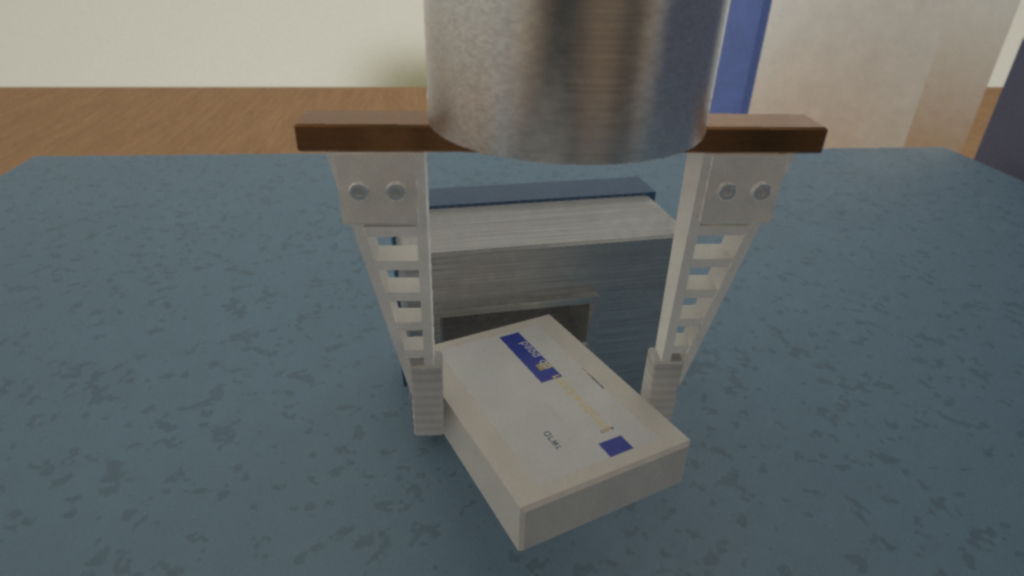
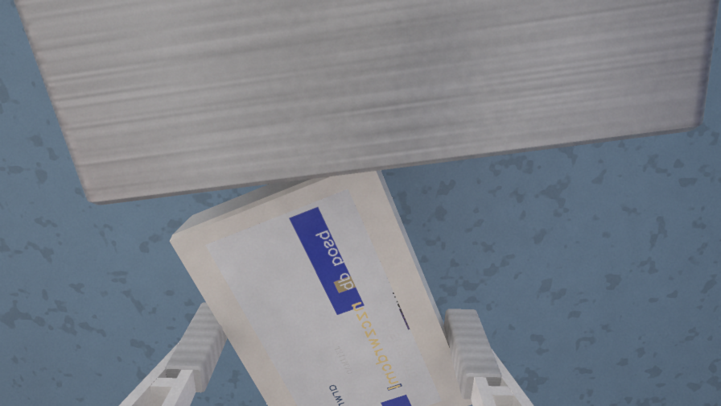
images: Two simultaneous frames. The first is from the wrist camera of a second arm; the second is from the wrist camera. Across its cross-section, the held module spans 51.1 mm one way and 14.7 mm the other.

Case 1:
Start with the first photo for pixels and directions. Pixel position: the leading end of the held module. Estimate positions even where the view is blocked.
(482, 348)

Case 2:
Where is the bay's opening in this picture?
(517, 332)

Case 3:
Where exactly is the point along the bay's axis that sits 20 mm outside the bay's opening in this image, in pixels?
(532, 365)

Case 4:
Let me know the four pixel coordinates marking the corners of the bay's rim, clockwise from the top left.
(443, 319), (590, 305), (586, 343), (444, 359)

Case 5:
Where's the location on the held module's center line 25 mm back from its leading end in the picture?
(517, 388)

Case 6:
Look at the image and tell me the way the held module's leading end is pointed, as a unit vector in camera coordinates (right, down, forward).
[-0.46, -0.43, 0.78]

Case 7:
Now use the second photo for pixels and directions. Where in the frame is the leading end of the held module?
(271, 188)

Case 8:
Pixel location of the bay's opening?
(324, 154)

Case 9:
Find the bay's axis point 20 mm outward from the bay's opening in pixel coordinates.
(336, 231)

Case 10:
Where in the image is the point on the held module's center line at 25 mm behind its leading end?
(314, 274)

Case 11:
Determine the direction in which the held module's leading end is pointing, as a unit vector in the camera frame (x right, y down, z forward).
[-0.38, -0.87, -0.30]

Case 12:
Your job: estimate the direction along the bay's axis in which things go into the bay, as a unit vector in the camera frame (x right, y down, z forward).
[-0.13, -0.93, -0.35]

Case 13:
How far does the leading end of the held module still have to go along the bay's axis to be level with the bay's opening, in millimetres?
7 mm

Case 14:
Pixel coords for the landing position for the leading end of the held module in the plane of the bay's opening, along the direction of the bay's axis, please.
(265, 161)

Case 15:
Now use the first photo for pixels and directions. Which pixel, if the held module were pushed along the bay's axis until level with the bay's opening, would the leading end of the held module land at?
(479, 337)

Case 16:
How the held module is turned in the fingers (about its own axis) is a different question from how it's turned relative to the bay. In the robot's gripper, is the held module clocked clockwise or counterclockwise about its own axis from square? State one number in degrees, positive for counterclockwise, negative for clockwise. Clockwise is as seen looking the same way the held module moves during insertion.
1

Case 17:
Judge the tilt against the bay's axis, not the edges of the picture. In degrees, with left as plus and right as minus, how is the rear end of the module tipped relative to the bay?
-15°

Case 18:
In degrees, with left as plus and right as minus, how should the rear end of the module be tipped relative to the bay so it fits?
+15°
